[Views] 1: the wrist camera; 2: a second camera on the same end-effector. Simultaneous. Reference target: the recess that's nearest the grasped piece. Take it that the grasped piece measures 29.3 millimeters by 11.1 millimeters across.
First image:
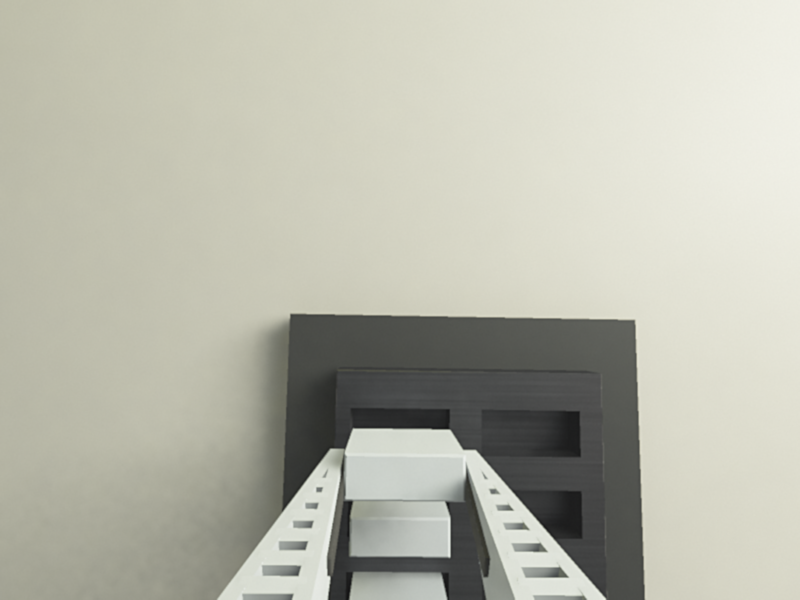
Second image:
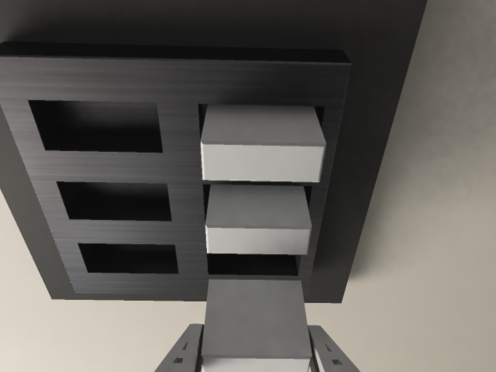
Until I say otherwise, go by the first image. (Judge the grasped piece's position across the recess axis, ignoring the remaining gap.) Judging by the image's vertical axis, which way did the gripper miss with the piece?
Down
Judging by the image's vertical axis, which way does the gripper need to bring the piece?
Up
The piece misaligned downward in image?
Yes
